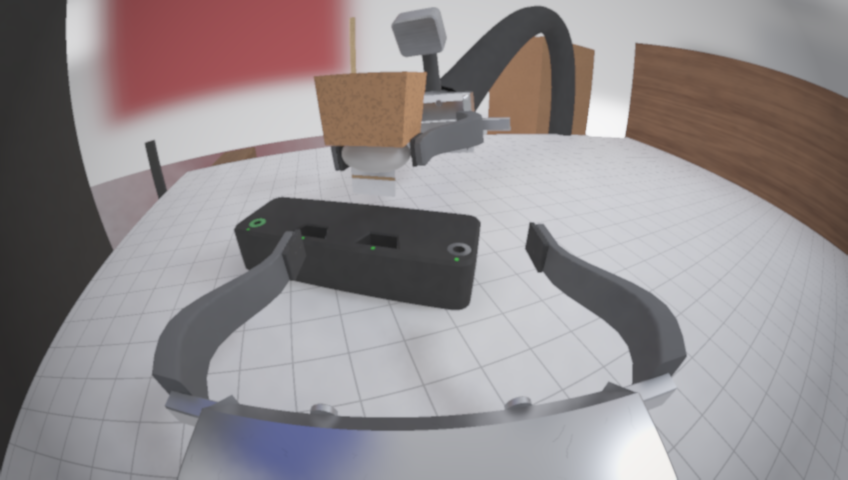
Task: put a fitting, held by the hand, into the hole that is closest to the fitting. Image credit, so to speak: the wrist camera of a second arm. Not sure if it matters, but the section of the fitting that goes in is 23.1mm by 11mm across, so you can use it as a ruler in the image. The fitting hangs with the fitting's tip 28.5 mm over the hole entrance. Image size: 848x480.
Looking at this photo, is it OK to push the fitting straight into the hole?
Yes. It's lined up and straight, so slide it straight in.
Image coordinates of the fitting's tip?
[377, 191]
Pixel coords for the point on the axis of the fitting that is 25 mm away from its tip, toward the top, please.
[375, 144]
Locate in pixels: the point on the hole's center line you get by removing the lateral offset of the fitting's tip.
[376, 191]
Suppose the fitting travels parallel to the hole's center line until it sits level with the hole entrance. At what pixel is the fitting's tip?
[380, 239]
